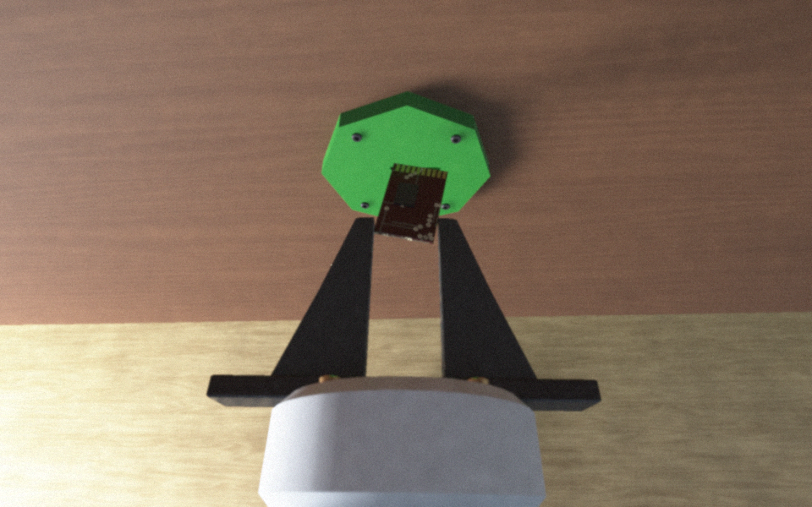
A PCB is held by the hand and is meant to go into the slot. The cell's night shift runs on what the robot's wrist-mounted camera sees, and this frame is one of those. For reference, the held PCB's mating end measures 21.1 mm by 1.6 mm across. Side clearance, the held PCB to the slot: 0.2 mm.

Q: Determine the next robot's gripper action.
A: Swing the PCB's rear end 11 degrees right, pivoting on its tip. Move the PCB 2.3 mm left and 13.6 mm away from the camera. Then slide it straight in.
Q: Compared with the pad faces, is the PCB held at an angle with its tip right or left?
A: right
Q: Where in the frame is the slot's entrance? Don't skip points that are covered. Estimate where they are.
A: (415, 168)
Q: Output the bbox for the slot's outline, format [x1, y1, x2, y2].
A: [390, 166, 440, 170]
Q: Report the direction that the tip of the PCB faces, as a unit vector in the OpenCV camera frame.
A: [0.21, -0.84, 0.51]
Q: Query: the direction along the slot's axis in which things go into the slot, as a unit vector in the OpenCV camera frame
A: [0.01, -0.86, 0.51]
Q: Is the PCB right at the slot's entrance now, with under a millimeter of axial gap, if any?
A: no
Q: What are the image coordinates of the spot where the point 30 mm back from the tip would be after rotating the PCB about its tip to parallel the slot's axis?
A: (421, 233)
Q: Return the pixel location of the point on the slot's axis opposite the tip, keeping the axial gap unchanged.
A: (415, 190)
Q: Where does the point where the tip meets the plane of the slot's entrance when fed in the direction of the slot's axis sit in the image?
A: (420, 145)
